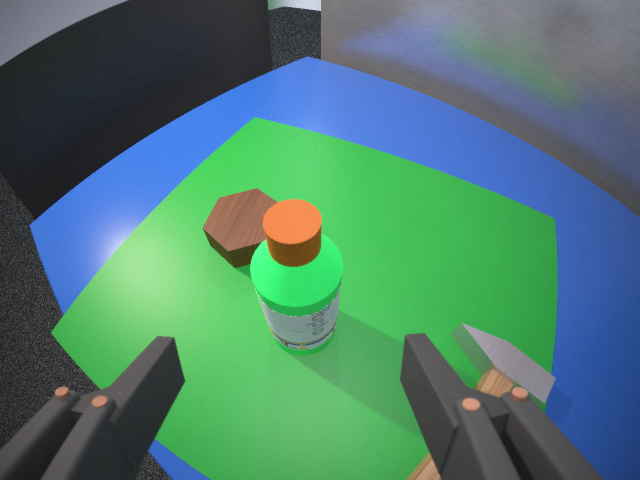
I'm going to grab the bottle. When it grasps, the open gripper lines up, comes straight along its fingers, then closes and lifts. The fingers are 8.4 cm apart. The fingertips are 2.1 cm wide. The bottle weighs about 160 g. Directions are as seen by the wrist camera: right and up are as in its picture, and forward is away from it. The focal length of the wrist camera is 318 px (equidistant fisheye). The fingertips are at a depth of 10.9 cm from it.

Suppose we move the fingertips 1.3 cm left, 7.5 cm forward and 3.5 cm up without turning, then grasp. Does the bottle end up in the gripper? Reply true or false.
true

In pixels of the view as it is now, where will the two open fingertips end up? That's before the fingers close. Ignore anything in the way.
(208, 258) and (349, 255)

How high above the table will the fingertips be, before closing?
8.9 cm

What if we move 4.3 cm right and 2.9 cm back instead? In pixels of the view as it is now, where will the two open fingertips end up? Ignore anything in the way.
(283, 408) and (544, 373)

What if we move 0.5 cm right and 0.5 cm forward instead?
(197, 356) and (412, 352)
